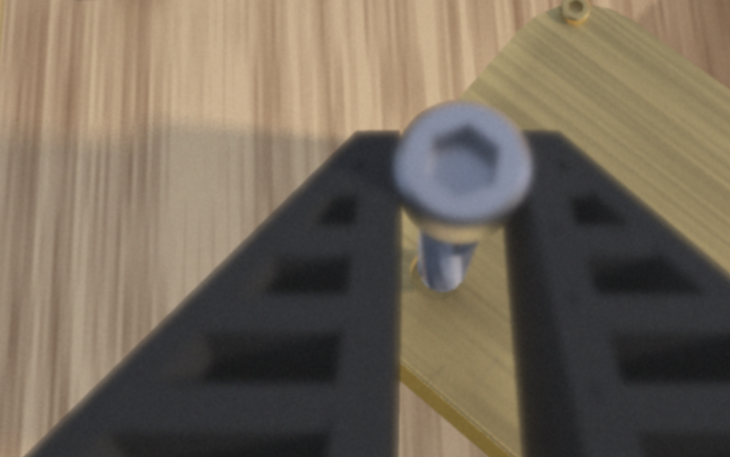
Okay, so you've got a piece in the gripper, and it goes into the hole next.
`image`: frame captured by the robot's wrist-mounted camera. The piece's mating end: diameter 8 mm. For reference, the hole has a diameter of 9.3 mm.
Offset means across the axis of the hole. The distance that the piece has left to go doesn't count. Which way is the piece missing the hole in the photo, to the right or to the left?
It's missing it to the right.
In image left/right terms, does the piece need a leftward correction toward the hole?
Yes
